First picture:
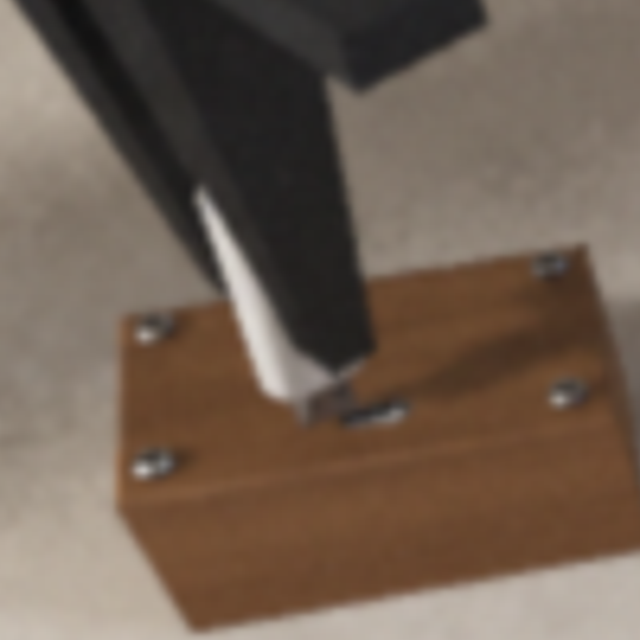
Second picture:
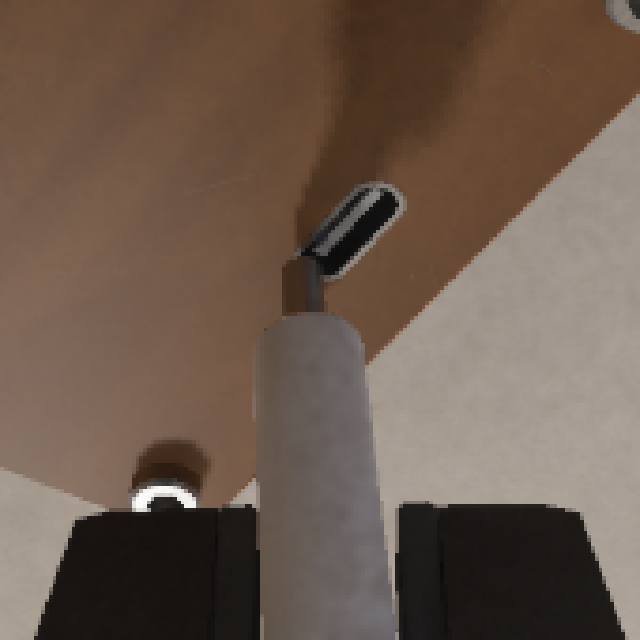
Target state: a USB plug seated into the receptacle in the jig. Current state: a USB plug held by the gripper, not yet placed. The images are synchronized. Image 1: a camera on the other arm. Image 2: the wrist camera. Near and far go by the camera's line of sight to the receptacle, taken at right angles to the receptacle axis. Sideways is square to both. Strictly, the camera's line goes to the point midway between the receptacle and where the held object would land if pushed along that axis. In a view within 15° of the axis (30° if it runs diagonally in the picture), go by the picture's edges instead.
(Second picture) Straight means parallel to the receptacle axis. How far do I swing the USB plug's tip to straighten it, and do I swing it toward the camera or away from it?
5°, toward the camera

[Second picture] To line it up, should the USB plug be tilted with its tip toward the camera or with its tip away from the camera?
Tilt it 5° with its tip toward the camera.

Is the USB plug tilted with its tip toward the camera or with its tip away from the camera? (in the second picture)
It's tilted 5° with its tip away from the camera.

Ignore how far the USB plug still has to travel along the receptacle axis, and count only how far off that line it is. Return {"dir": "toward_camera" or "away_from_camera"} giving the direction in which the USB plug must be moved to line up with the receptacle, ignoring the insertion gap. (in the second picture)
{"dir": "toward_camera"}

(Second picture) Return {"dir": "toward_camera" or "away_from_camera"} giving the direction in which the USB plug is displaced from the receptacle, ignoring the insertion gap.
{"dir": "away_from_camera"}

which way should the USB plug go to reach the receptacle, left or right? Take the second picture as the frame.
right

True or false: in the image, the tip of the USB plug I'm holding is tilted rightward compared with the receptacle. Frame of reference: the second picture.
False

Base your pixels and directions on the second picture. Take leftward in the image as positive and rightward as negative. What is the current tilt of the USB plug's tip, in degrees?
4°

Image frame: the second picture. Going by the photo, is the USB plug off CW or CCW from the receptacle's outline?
It's off 34° CCW.
